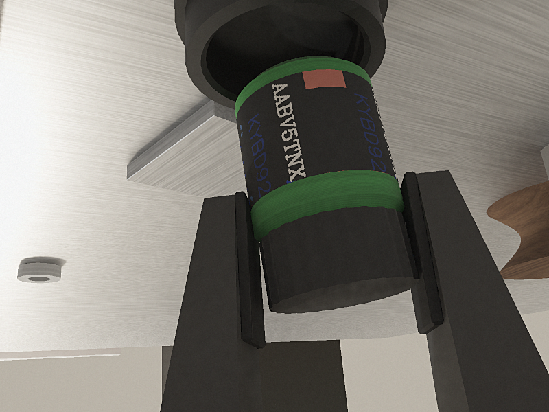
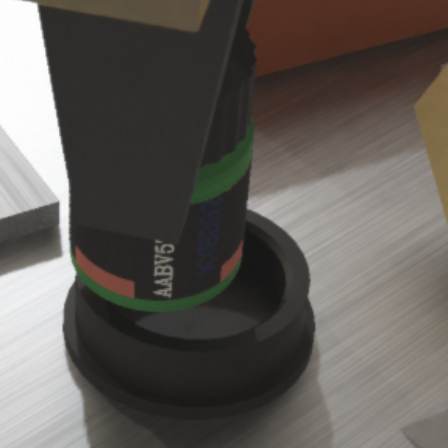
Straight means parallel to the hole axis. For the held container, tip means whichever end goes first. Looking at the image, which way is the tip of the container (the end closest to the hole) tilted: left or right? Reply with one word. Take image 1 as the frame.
left
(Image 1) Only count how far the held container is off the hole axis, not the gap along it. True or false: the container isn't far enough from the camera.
False
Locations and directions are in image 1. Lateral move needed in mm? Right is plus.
-2.5 mm
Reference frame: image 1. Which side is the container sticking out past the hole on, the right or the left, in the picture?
right
